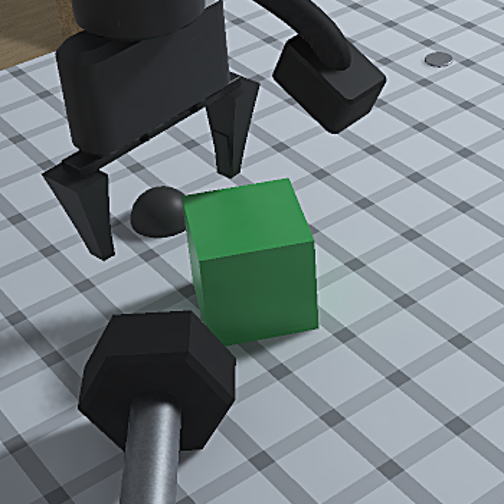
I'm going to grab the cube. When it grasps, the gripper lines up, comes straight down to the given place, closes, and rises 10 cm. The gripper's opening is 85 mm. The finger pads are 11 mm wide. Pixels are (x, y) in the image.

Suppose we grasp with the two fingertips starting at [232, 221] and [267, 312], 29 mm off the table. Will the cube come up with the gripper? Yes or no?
Yes
